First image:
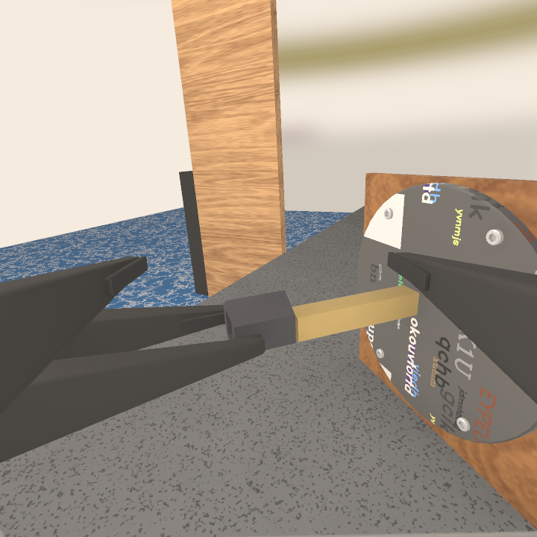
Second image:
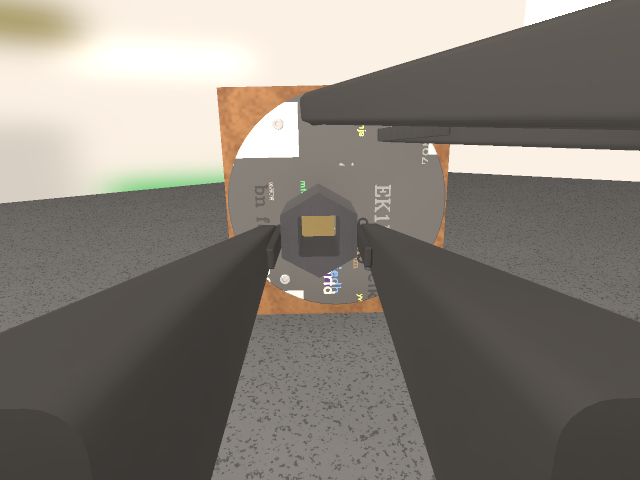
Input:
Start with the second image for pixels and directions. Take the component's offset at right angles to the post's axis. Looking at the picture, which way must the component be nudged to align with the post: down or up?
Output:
Down
